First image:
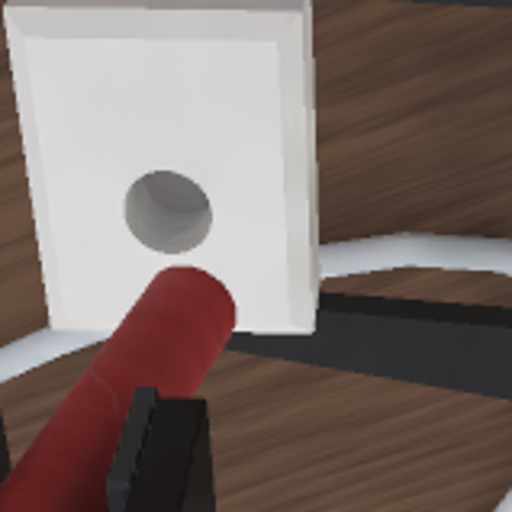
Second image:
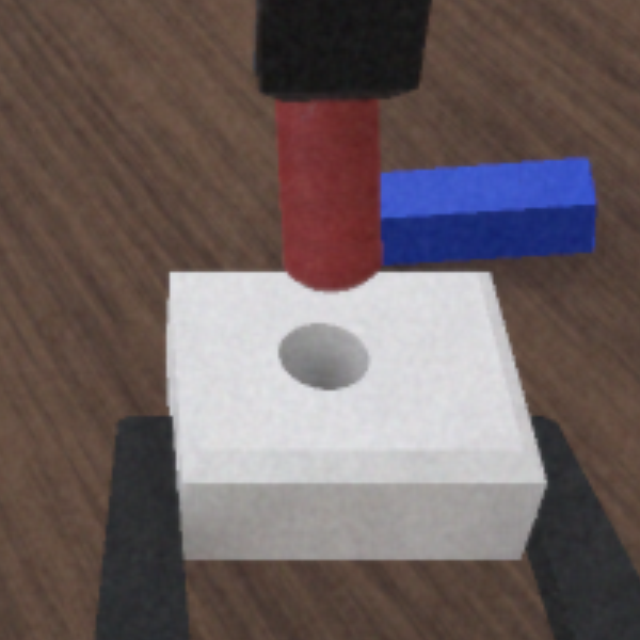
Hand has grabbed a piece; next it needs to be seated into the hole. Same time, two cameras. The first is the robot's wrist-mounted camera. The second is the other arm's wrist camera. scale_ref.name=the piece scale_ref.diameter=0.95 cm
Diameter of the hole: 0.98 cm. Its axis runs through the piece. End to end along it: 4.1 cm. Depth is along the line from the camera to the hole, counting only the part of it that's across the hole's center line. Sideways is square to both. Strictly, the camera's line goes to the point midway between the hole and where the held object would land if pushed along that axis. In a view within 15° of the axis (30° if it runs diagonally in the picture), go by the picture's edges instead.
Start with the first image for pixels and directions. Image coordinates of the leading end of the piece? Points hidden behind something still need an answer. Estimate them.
(196, 300)

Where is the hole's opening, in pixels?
(167, 213)

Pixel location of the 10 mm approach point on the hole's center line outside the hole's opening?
(153, 250)

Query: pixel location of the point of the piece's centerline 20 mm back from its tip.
(117, 416)

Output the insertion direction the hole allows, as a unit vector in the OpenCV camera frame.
[0.00, -0.57, 0.82]

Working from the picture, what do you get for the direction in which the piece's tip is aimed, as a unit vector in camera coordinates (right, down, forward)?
[0.24, -0.64, 0.73]

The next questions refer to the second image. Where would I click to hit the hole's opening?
(323, 356)

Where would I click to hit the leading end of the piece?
(332, 273)

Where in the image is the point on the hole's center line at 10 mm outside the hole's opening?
(334, 290)

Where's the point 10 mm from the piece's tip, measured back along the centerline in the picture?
(329, 182)

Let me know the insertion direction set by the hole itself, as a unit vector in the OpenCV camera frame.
[0.00, 0.71, 0.71]

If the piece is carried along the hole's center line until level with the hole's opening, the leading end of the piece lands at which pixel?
(313, 393)

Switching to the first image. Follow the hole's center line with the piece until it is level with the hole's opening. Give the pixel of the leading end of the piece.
(218, 228)

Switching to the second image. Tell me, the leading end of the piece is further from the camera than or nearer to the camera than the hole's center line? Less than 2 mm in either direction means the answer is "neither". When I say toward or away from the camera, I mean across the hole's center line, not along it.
Nearer

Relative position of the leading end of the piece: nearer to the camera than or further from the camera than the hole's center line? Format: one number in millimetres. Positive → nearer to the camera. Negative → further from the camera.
5.7

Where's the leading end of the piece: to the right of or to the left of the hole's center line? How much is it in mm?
Left, 0.5 mm

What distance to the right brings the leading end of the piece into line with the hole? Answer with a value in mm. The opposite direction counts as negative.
0.5

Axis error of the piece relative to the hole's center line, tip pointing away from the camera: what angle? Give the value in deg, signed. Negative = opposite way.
-12

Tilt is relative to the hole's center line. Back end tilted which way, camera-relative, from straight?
Away from the camera.

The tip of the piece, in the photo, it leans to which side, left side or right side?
right

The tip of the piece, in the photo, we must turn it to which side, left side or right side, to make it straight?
left

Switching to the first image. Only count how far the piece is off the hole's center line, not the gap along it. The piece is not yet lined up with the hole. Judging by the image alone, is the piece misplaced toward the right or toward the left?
Toward the right
